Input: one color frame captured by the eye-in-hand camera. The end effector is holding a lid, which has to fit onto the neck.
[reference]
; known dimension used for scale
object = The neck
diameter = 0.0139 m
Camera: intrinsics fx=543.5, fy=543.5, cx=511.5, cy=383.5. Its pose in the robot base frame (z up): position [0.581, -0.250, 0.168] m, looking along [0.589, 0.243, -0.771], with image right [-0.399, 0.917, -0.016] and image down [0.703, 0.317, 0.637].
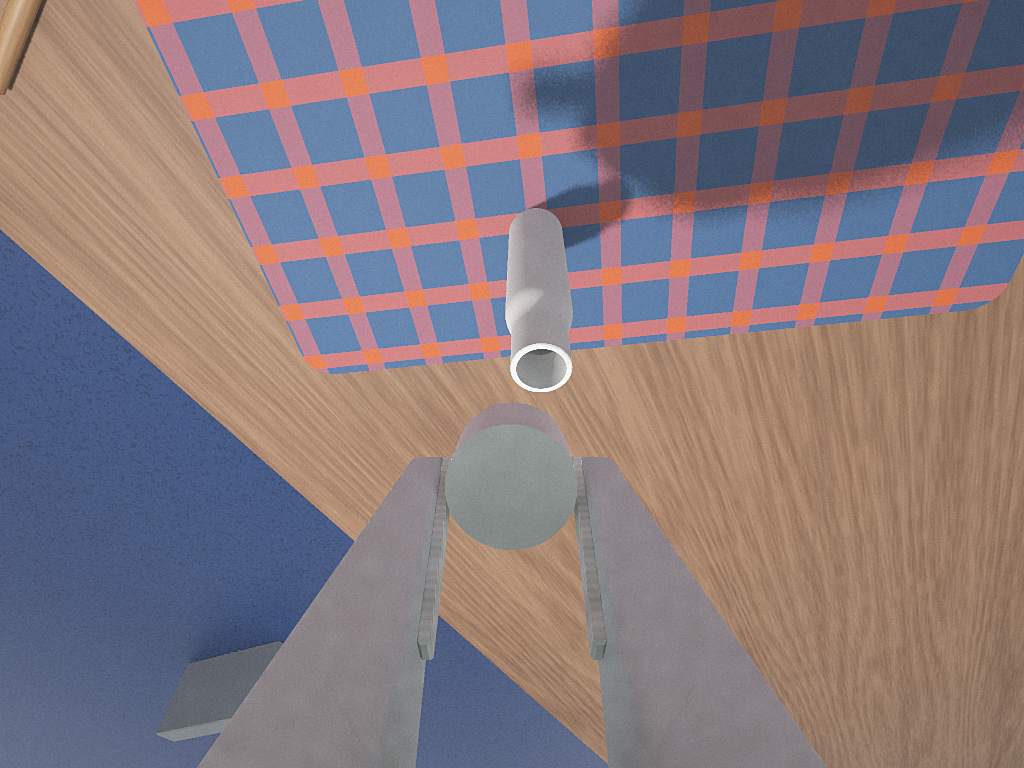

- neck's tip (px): [541, 369]
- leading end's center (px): [512, 456]
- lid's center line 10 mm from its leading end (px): [511, 476]
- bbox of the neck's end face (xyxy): [510, 344, 572, 392]
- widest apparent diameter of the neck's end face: 62 px
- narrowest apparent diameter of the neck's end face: 49 px
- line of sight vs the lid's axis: 18°
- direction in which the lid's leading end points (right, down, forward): [0.02, -0.18, 0.98]
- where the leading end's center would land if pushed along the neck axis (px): [515, 339]

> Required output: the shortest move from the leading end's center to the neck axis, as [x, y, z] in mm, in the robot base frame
[5.0, 8.6, 0.0]

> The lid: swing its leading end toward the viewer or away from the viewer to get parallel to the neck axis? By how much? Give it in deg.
toward, 29°

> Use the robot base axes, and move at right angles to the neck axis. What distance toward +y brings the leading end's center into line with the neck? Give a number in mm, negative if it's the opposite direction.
8.6

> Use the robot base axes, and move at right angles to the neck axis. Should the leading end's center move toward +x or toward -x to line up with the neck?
+x

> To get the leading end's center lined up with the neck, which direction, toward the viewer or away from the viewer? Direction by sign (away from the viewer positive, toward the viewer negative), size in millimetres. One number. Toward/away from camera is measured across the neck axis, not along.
8.2

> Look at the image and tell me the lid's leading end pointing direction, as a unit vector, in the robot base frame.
[0.45, 0.20, -0.87]
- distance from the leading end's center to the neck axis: 9.9 mm
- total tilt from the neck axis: 29°
